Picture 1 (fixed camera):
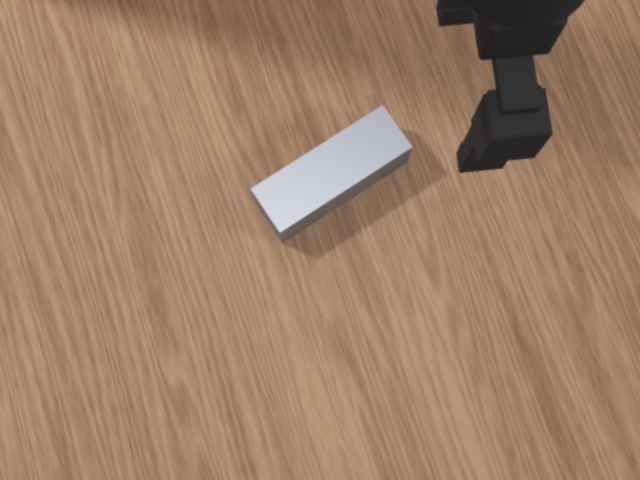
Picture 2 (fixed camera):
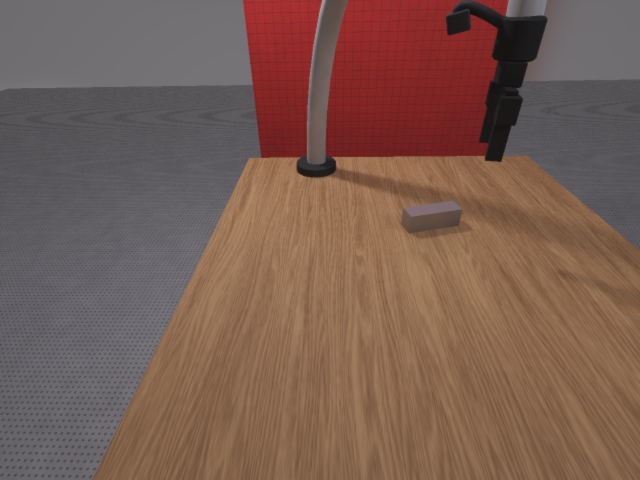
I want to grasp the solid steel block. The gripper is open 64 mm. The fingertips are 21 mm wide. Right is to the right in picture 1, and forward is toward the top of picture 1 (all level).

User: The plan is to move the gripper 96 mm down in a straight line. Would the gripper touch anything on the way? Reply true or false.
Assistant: false
